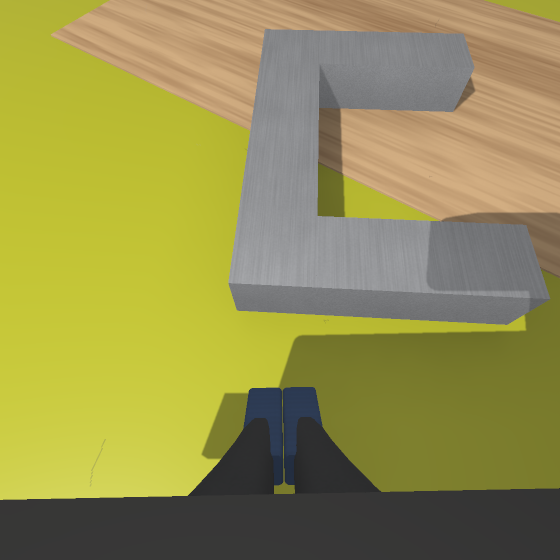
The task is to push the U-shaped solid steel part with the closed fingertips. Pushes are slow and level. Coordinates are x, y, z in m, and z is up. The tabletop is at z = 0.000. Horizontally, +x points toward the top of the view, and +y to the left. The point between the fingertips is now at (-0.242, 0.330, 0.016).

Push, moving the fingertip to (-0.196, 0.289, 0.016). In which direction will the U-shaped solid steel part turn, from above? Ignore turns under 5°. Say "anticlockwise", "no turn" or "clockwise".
anticlockwise
